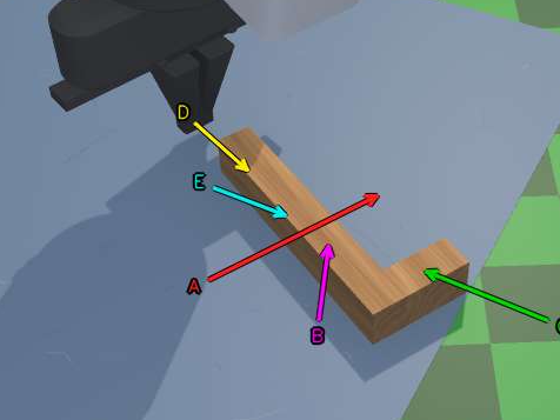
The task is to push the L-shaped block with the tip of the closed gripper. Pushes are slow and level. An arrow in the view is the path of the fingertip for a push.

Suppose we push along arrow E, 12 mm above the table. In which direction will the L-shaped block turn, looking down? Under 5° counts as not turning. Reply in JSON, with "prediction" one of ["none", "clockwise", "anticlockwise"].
{"prediction": "clockwise"}
